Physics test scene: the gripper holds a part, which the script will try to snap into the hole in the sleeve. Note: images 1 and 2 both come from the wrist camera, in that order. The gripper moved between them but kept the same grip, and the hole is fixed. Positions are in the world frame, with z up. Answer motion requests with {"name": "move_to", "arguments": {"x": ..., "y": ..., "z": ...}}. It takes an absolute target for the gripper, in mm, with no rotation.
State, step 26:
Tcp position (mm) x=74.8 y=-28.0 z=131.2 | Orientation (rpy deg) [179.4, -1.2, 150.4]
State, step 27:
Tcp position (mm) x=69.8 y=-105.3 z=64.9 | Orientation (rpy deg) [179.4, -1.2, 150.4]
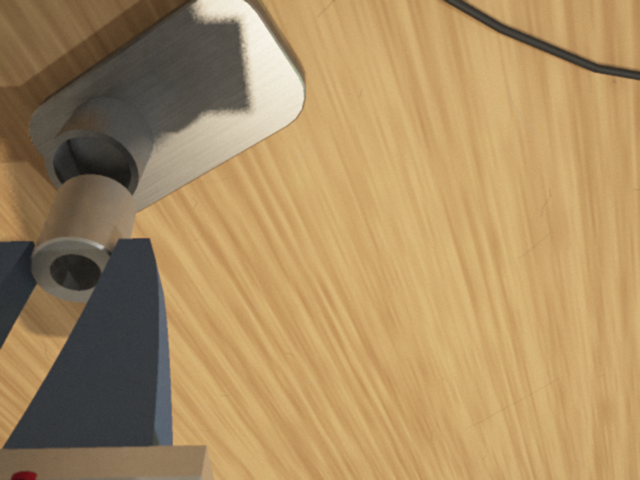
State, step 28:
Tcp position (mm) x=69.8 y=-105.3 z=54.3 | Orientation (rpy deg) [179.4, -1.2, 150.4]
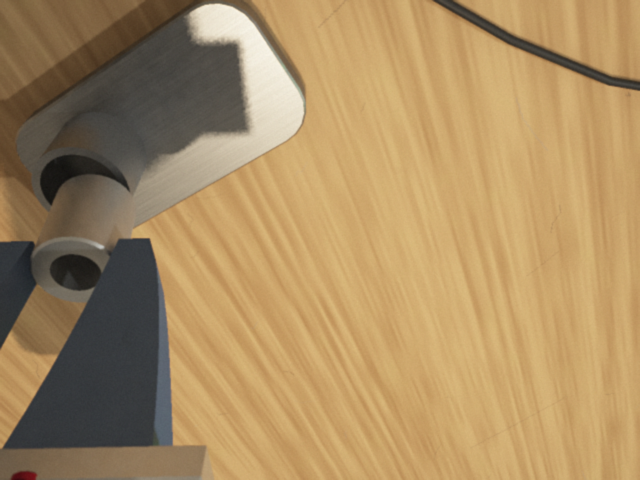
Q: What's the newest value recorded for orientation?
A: [179.4, -1.2, 150.4]
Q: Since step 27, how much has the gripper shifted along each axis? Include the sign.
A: x=0.0 y=0.0 z=-10.6
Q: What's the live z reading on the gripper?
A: 54.3
